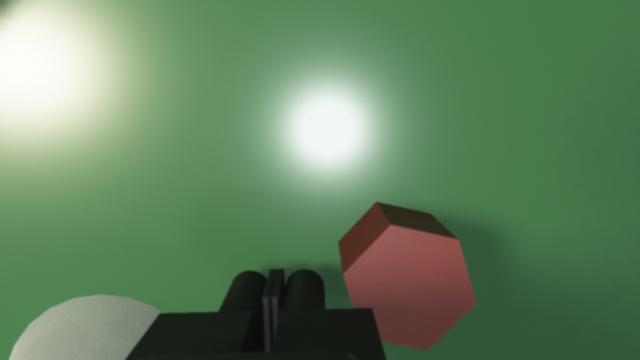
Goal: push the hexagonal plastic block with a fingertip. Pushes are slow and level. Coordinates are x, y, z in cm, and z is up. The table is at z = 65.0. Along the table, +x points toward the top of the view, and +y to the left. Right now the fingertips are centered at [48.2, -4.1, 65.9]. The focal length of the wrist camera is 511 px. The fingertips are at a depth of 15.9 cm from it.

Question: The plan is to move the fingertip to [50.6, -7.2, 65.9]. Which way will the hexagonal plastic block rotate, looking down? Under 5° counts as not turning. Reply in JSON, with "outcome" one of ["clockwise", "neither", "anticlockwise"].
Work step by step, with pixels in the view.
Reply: The push goes from [278, 303] to [377, 227].
In the view, it goes mostly right.
The center of mass is at [400, 269]. Projected to the push's height, it's at [396, 261].
The push's line passes above the center of mass.
Pushing right, above the center of mass, turns it clockwise.
Answer: {"outcome": "clockwise"}
